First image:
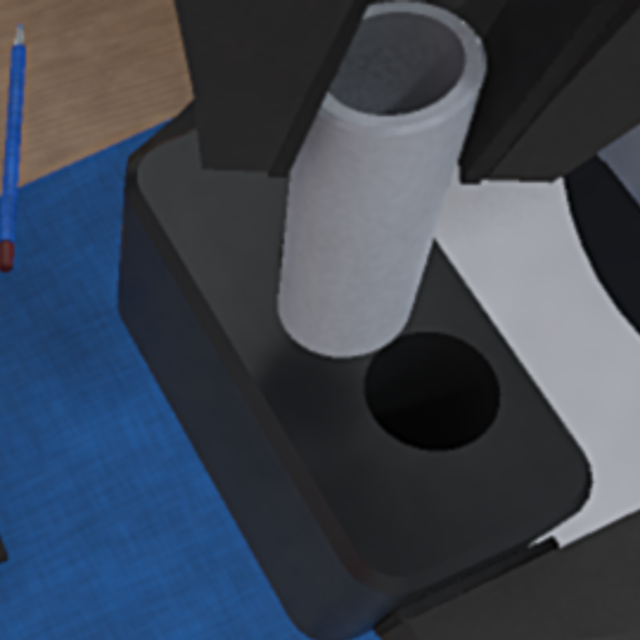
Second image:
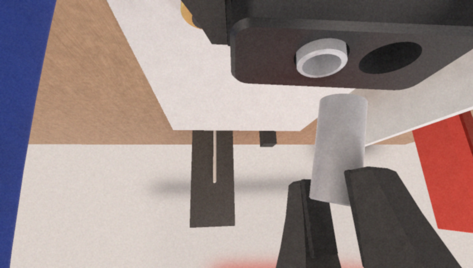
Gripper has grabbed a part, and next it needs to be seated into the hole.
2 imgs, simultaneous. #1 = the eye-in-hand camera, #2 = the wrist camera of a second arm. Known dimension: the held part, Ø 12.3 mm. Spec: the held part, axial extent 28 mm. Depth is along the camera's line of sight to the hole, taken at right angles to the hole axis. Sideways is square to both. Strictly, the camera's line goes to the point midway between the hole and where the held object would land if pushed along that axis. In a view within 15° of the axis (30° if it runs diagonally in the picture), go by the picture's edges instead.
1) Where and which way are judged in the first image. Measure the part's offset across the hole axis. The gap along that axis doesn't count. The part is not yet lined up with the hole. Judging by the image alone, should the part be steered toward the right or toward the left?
Toward the right
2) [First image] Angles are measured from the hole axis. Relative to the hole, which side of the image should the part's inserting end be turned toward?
Left
